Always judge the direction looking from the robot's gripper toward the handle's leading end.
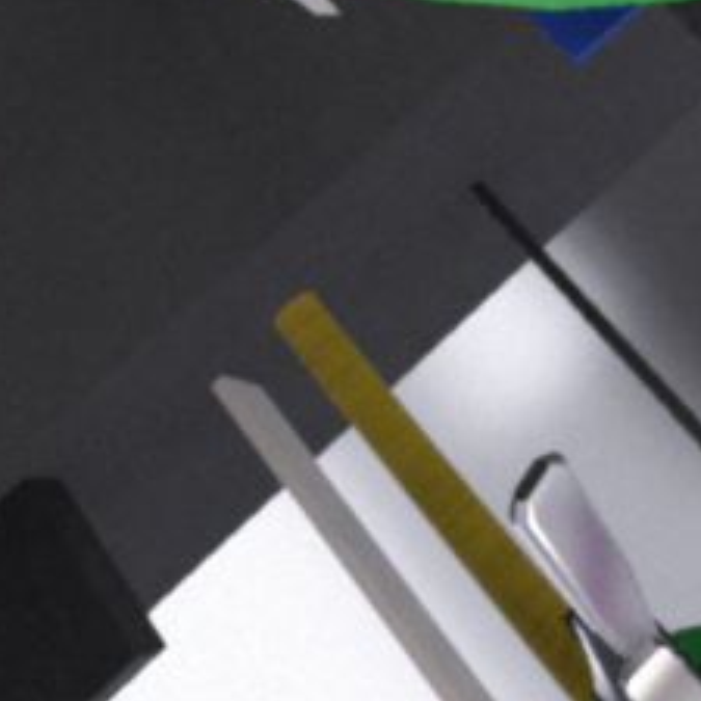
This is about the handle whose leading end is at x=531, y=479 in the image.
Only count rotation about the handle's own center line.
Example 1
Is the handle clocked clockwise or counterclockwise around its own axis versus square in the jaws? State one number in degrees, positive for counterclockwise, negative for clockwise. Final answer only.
-15
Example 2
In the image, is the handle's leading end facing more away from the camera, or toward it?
toward
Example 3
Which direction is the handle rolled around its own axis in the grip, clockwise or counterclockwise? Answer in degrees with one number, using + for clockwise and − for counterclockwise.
+15
